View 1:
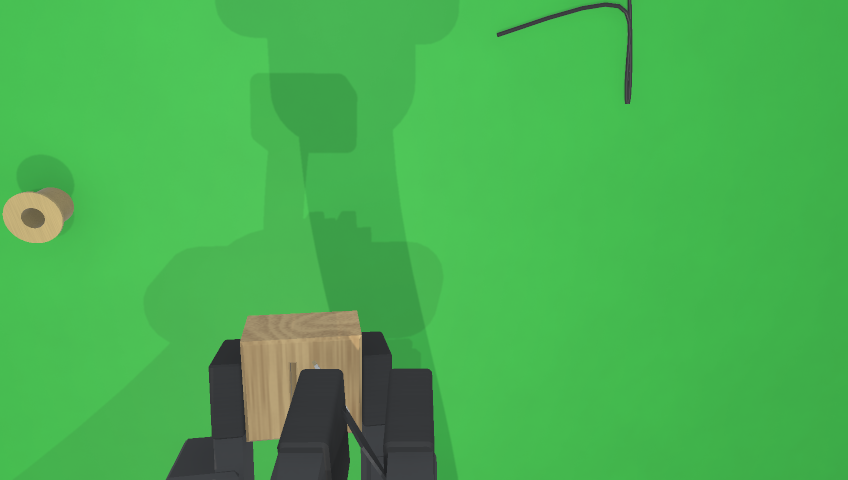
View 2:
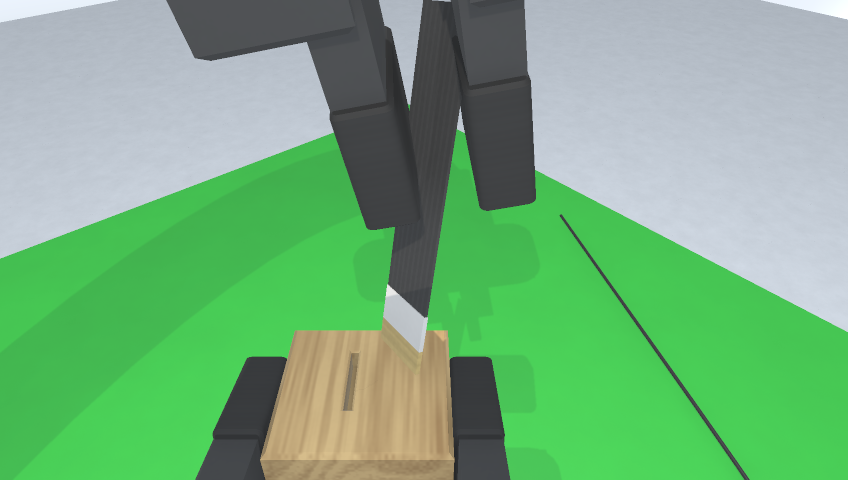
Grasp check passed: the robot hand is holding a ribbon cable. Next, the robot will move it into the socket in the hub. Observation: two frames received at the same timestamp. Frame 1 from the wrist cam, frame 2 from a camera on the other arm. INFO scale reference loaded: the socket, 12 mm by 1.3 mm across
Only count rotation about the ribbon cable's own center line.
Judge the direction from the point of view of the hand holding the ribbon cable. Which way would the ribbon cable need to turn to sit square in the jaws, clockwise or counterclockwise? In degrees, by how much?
Clockwise, 33°
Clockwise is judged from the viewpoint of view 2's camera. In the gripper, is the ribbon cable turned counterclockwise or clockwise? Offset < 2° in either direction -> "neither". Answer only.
Counterclockwise
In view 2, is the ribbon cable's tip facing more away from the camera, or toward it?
Away
